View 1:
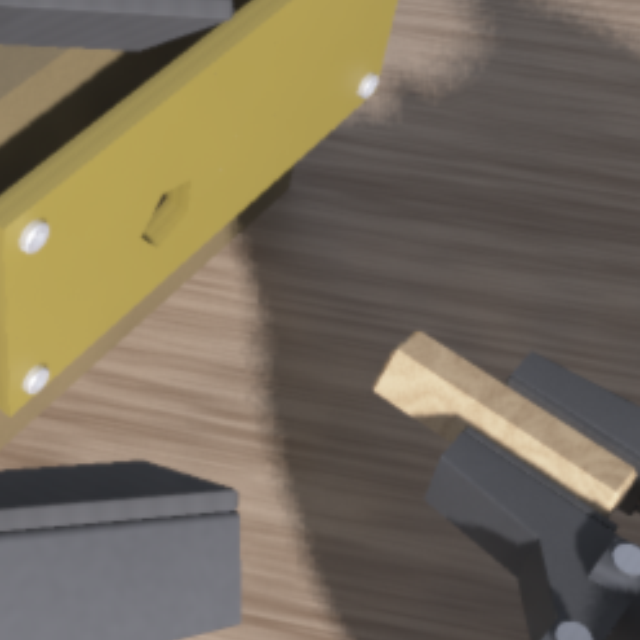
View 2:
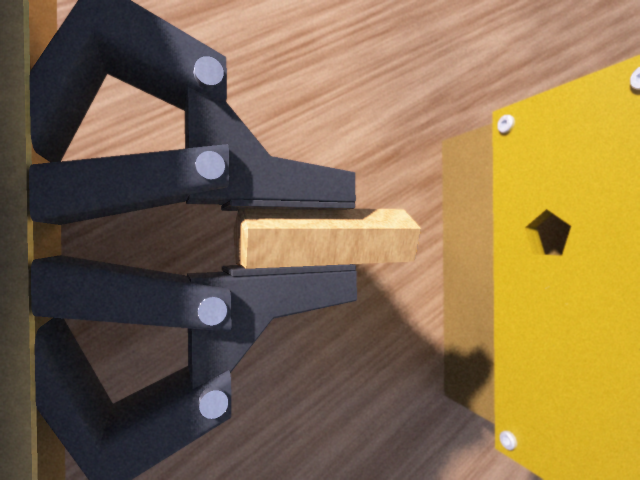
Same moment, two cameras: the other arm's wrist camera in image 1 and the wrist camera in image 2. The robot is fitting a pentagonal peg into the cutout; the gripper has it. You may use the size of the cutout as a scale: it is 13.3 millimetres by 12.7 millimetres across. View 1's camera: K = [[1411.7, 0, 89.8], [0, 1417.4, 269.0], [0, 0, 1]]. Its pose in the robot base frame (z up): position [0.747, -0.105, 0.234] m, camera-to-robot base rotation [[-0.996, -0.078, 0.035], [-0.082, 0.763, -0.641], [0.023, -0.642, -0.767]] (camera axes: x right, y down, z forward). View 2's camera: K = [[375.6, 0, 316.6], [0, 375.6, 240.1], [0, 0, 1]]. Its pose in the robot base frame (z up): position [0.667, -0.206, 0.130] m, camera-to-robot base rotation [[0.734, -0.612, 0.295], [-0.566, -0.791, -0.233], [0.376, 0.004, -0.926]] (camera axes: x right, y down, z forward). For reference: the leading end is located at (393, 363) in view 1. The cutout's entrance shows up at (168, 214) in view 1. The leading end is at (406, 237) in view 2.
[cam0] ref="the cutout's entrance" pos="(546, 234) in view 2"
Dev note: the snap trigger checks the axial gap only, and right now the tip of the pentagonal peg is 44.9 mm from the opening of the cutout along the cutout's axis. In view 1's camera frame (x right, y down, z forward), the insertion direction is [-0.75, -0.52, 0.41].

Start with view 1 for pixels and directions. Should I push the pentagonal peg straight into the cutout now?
Yes. It's lined up and straight, so slide it straight in.
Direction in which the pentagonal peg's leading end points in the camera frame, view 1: [-0.75, -0.52, 0.41]
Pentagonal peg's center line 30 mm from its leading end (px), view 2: (277, 239)
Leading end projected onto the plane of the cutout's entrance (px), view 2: (545, 235)
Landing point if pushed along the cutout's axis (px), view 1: (168, 215)
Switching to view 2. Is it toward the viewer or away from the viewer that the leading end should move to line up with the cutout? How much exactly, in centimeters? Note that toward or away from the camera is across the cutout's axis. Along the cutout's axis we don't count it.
Toward, 0.04 cm
